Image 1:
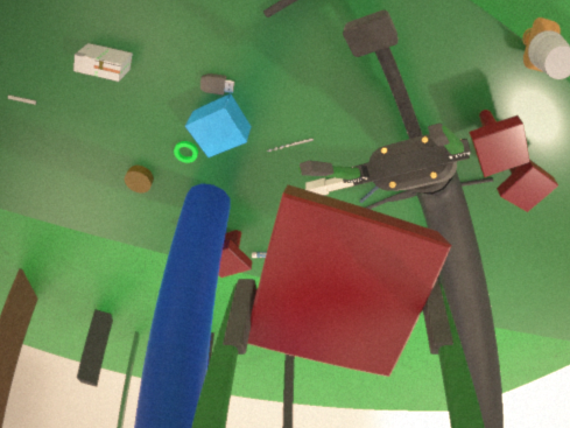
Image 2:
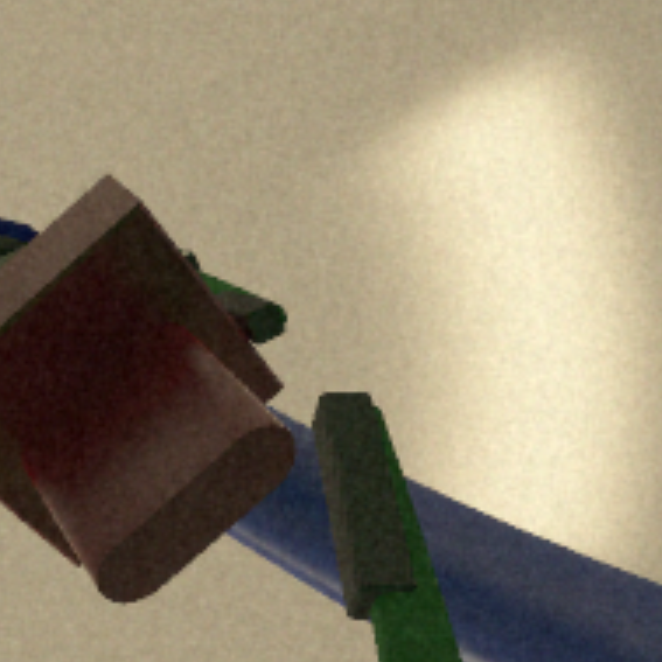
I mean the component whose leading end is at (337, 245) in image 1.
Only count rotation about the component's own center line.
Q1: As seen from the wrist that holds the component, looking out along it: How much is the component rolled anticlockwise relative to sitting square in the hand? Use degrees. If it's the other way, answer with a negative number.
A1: -18
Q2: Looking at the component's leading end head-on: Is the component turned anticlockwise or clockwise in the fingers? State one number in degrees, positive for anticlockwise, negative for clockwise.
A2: 18
